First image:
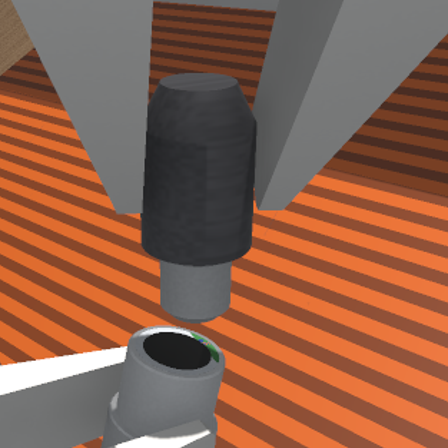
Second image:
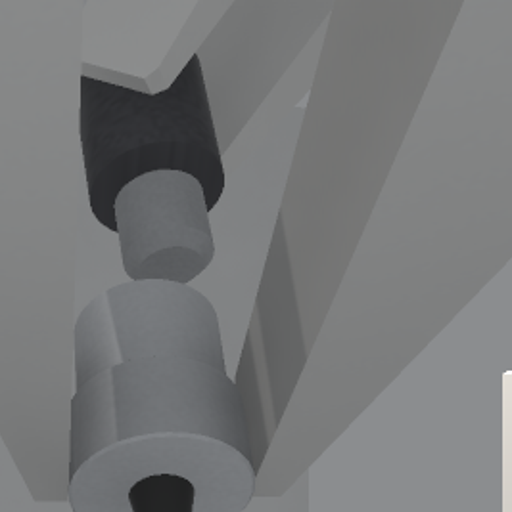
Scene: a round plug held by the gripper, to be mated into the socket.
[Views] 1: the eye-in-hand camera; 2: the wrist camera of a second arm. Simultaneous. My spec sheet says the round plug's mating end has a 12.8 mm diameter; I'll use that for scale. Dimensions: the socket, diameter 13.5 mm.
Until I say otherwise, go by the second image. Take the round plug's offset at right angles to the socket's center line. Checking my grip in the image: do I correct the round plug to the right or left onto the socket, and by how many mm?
Left, 4.3 mm
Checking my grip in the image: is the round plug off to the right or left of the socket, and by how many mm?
Right, 4.3 mm
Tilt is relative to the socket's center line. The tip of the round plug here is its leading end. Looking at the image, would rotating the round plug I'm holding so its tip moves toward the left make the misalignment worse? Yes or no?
No
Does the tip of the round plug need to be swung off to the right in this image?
No.
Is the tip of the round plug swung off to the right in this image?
Yes.
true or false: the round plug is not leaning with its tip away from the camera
false
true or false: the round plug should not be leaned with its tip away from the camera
true
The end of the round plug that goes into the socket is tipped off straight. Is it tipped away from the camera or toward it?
away
